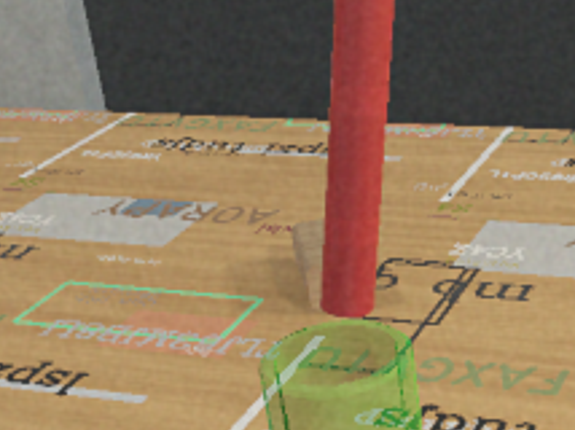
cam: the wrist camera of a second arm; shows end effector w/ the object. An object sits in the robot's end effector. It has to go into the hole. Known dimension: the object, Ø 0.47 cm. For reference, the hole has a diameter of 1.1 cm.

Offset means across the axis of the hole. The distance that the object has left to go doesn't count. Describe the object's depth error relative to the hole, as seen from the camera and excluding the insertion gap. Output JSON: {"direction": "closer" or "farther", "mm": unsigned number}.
{"direction": "closer", "mm": 1.0}
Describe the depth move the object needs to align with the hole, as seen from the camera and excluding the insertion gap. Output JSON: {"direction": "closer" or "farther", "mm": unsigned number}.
{"direction": "farther", "mm": 1.0}
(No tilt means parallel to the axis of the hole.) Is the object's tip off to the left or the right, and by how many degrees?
The left, 10°
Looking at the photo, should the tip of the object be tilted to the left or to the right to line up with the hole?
To the right.
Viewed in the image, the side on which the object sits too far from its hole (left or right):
Right
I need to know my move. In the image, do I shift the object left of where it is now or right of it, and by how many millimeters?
Left of it, 1.6 mm
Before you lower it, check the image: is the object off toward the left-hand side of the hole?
No
